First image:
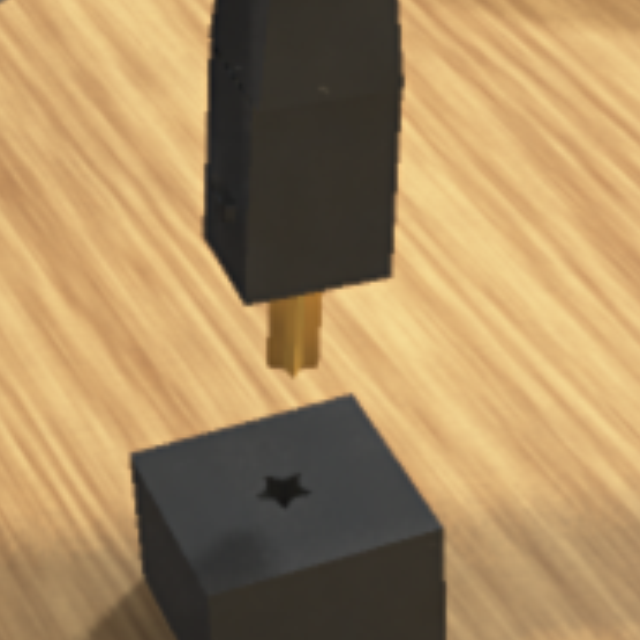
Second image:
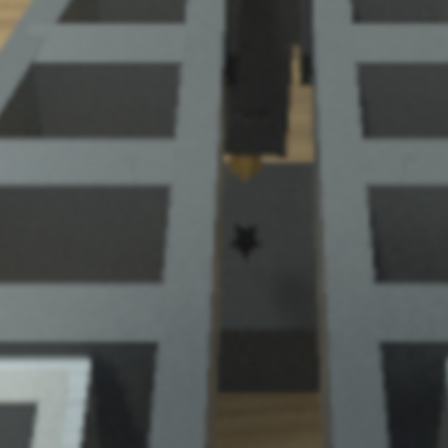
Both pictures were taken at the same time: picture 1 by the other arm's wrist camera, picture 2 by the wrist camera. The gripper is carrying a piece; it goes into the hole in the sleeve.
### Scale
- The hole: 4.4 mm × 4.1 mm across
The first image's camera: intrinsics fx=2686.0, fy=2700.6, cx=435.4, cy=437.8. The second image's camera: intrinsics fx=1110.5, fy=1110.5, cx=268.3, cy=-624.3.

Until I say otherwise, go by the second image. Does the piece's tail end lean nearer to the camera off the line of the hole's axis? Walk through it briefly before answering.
If it were straight, the piece would be seen about 32° from end-on
It's seen about 36° from end-on
Its tail end leans 36 - 32 = 4° further from the camera, so its lower end points nearer to the camera
Answer: no
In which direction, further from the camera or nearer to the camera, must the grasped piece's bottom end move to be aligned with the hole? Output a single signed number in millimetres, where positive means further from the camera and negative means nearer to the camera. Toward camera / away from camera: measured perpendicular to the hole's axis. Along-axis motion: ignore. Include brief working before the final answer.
The second image: lower end at [244, 168], hole at [245, 240]
The first image: lower end at [292, 362], hole at [283, 489]
Let g be the gap along the axis, d the offset away from the second image's camera, and s the offset to the right in the second image
s ≈ 0.0 mm
In the second image it looks 6.7 mm out along the axis: 0.49 g + 0.87 d = 6.7
In the first image it looks 9.0 mm out along the axis: 0.78 g + 0.21 d - 0.59 s = 9.0
Solving: g = 11.2 mm, d = 1.4 mm
Answer: -1.4
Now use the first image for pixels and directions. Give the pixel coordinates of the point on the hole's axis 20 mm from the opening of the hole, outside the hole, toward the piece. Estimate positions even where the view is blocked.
[267, 265]
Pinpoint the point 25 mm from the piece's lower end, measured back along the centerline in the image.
[305, 61]
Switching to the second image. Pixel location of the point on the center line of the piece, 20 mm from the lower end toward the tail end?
[253, 38]
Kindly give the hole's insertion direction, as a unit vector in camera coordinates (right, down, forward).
[0.00, 0.92, 0.38]
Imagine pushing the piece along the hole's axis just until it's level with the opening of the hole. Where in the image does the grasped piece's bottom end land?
[245, 228]
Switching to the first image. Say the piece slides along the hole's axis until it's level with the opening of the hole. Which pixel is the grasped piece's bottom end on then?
[300, 484]
